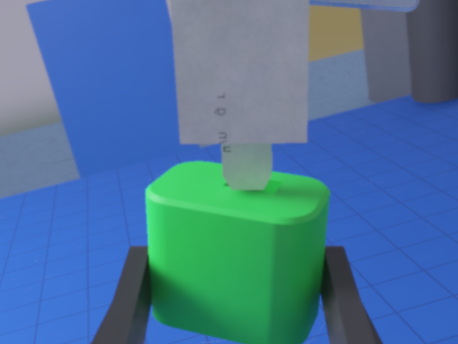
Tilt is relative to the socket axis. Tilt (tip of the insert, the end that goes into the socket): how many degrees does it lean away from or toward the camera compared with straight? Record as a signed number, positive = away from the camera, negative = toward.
-4°
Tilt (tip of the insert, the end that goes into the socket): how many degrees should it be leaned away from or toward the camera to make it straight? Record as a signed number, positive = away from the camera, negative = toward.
4°
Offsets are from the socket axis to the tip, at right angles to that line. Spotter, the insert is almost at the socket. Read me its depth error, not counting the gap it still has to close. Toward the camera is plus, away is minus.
+4.1 mm
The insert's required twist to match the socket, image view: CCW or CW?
CW
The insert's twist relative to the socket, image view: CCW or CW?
CCW
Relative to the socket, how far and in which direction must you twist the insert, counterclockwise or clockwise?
Twist it 15° clockwise.
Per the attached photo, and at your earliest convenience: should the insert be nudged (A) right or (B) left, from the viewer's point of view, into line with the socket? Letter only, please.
A
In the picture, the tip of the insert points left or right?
right
